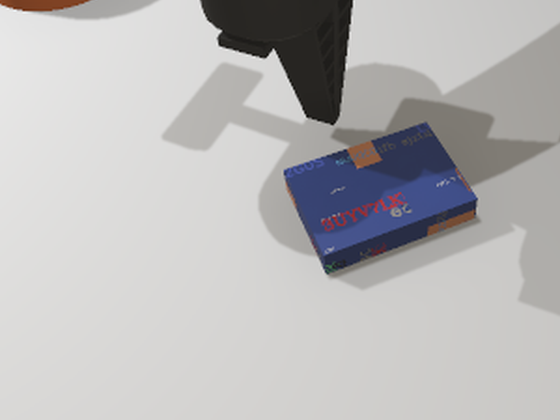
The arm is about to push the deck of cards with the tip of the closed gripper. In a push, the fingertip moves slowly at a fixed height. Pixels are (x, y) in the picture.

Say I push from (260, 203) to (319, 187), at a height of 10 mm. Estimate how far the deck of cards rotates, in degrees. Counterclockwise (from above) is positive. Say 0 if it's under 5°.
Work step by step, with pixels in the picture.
In the picture, it goes mostly right.
The center of mass is at (379, 194).
The push's line passes above the center of mass.
Pushing right, above the center of mass, turns it clockwise.
Answer: -9
